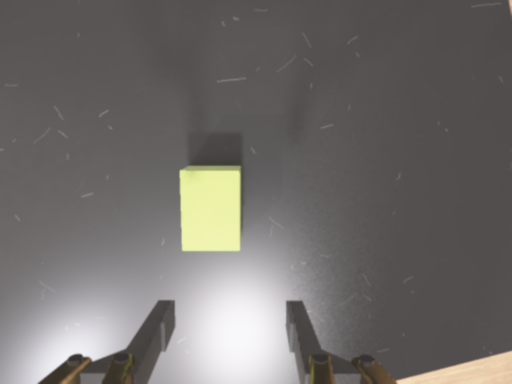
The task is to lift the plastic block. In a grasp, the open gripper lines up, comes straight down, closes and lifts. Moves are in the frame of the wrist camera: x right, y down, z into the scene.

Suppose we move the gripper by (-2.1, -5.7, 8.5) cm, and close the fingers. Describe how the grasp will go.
It's held firmly, and lifts cleanly.
